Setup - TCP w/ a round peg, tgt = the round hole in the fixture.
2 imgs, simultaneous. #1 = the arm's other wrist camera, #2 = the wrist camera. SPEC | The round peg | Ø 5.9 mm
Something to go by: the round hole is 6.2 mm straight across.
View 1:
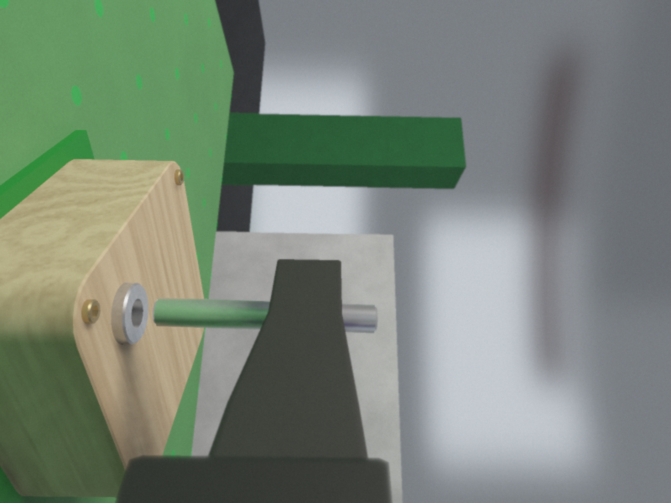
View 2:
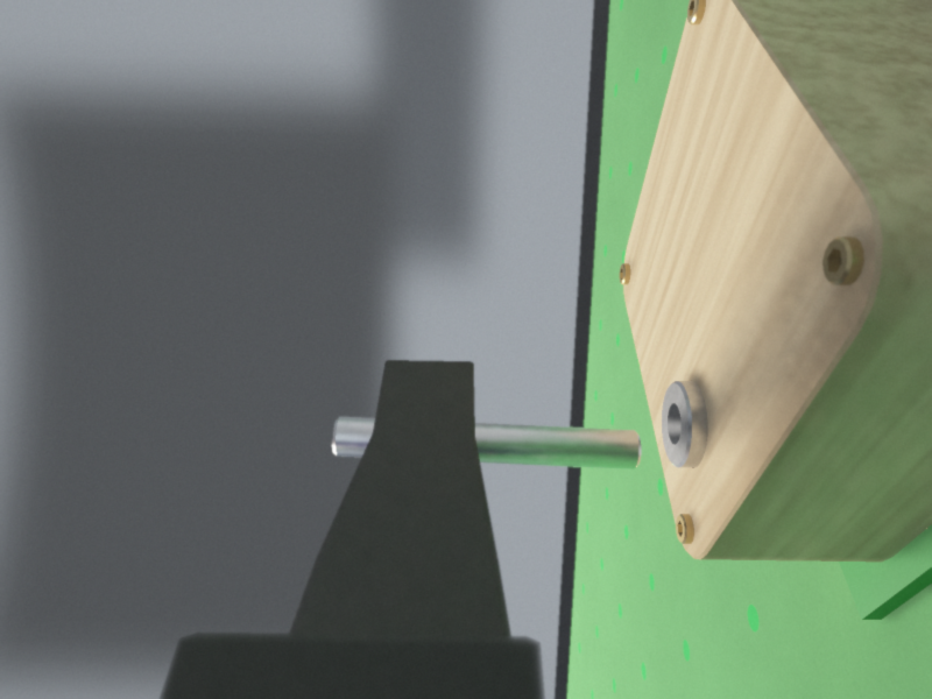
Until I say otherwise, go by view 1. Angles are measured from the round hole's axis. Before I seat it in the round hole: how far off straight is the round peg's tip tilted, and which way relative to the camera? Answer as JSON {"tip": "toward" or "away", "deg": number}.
{"tip": "toward", "deg": 2}
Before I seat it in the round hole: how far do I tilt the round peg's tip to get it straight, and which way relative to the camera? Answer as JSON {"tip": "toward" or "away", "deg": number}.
{"tip": "away", "deg": 2}
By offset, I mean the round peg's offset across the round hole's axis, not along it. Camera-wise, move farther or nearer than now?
Farther
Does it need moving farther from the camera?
Yes.
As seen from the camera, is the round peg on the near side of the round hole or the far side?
near
